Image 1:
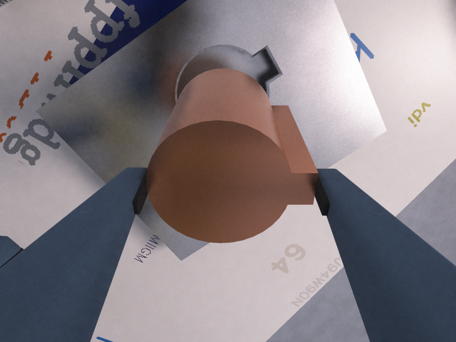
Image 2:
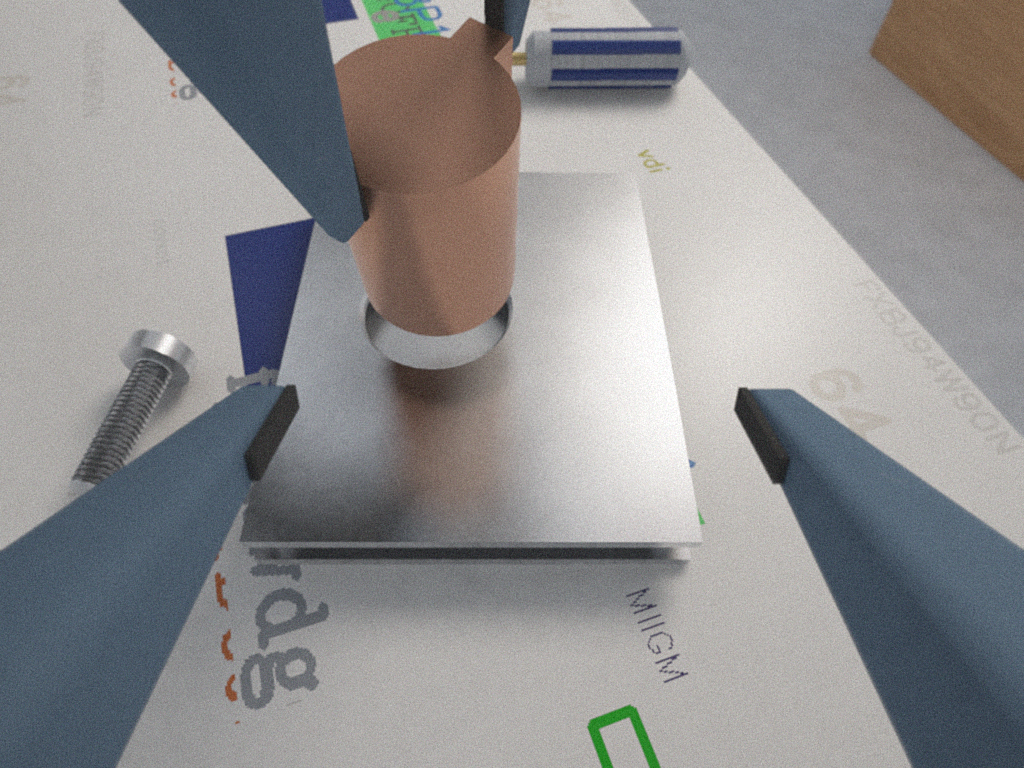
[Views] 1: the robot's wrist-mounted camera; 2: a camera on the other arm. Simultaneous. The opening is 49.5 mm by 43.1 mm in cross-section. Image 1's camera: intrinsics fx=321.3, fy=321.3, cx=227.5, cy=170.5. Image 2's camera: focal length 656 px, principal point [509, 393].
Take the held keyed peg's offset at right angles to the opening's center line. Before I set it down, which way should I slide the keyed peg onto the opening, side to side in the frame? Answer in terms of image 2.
Left
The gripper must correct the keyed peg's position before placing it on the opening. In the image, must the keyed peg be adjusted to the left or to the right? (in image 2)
To the left
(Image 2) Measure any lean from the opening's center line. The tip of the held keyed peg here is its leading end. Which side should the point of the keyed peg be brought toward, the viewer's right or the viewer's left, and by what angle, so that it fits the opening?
The viewer's left, 2°
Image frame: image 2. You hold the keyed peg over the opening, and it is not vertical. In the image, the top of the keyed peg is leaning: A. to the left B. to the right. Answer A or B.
A
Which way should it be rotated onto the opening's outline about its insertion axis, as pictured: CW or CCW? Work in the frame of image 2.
CCW
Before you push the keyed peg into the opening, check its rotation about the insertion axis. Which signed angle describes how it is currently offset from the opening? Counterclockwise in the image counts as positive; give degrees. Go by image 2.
-32°
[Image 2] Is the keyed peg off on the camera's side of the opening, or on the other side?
the camera's side
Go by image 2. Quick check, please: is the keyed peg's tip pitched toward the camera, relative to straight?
No
